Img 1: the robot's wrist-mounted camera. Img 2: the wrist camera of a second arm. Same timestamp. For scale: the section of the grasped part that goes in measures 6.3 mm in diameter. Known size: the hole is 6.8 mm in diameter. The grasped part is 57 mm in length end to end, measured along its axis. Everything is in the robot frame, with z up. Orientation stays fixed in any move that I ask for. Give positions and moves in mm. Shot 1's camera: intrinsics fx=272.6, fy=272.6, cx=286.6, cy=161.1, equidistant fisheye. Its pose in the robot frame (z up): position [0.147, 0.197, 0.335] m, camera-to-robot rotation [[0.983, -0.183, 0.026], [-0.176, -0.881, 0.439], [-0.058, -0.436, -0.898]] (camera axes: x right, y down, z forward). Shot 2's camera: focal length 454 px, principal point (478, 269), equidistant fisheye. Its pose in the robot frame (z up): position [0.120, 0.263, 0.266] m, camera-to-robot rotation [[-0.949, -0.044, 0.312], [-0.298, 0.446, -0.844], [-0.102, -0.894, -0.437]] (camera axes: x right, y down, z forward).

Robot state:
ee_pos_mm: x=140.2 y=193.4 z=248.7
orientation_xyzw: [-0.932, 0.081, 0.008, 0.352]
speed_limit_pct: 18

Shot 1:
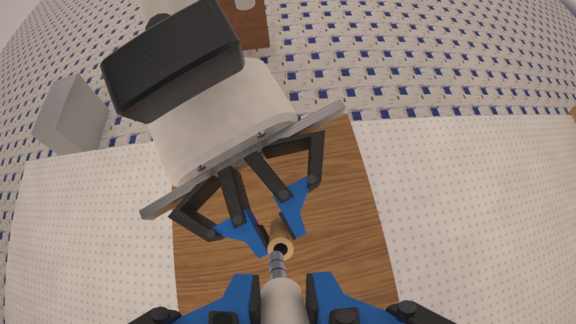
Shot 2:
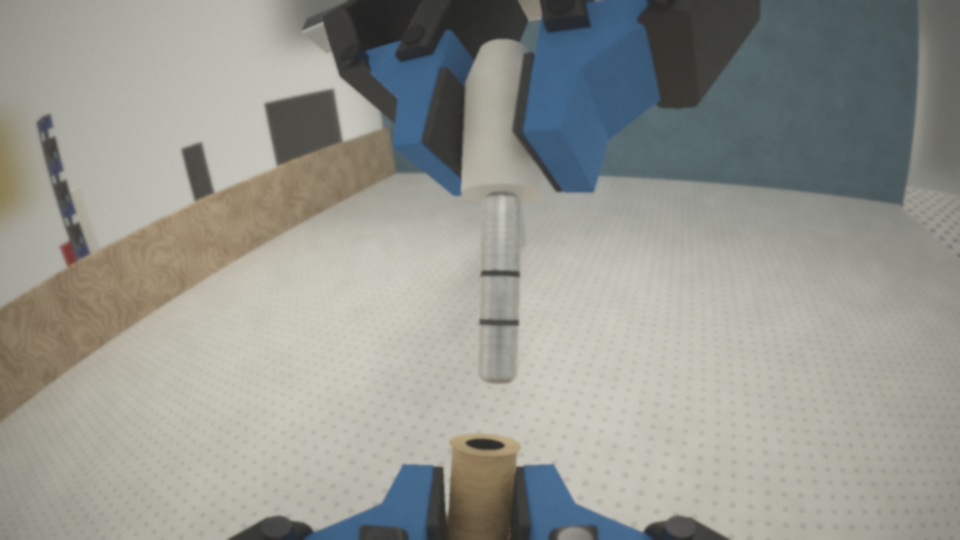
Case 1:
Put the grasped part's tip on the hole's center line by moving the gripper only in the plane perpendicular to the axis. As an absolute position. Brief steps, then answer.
Now at x=140.2 y=193.4 z=248.7
Move by x=1.8 y=-1.8 z=-1.1
x: 140.2 + 1.8 = 142.0
y: 193.4 - 1.8 = 191.6
z: 248.7 - 1.1 = 247.6
=> x=142.0 y=191.6 z=247.6
